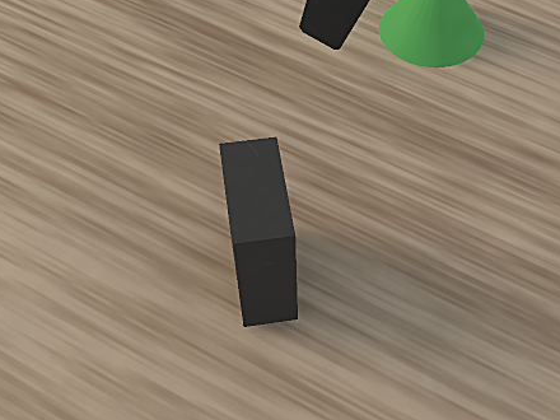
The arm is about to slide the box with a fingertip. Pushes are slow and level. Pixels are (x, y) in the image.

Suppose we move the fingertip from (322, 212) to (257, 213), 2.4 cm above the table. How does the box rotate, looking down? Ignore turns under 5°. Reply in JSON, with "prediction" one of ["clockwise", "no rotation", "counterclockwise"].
{"prediction": "counterclockwise"}

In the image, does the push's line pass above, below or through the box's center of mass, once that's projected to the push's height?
Above it

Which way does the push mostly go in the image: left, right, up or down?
left
